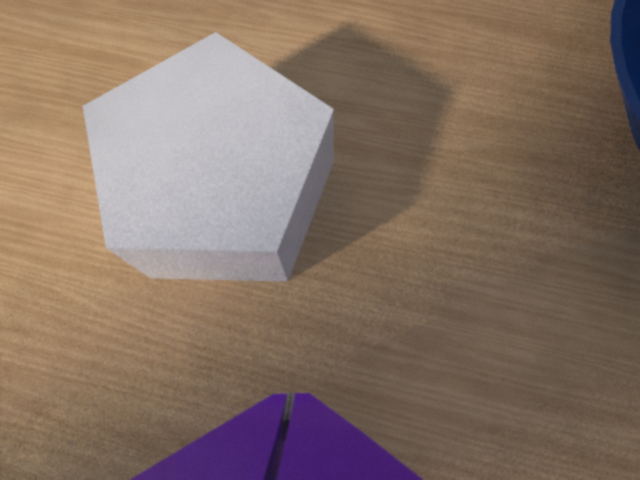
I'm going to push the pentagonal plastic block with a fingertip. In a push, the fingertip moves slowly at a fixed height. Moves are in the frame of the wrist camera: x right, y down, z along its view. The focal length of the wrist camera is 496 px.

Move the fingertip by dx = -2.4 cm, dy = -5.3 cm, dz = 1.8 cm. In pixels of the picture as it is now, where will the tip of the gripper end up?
(222, 228)

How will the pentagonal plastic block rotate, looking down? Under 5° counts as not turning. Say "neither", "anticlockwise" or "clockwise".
neither
